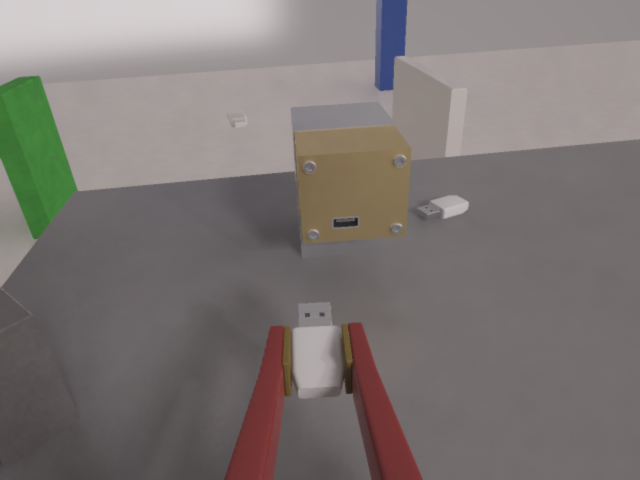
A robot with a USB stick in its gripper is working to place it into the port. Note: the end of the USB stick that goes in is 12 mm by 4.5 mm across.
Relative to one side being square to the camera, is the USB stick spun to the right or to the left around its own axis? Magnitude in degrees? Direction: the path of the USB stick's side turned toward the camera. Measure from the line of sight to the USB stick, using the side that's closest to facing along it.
Right, 1.3°
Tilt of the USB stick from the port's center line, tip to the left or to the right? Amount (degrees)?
Right, 3.5°
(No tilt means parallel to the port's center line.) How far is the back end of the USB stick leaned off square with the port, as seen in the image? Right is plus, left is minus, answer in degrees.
-3.5°
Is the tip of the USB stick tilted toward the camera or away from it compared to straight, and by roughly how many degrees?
Toward the camera, 13.1°
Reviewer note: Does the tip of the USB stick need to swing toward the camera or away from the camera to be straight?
The tip needs to swing 13.1° away from the camera.
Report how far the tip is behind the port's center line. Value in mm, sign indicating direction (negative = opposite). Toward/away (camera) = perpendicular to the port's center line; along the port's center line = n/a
-6.4
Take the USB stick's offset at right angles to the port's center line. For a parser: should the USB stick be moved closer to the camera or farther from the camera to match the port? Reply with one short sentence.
It should be moved farther from the camera.
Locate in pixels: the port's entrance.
(345, 222)
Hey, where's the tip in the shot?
(314, 306)
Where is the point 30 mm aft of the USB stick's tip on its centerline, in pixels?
(318, 378)
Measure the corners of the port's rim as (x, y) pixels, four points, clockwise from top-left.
(333, 219), (357, 217), (357, 225), (333, 227)
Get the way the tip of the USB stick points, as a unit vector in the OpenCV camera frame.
[-0.05, -0.69, 0.72]
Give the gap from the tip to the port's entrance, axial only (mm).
70.0 mm
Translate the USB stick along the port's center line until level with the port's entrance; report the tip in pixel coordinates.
(304, 219)
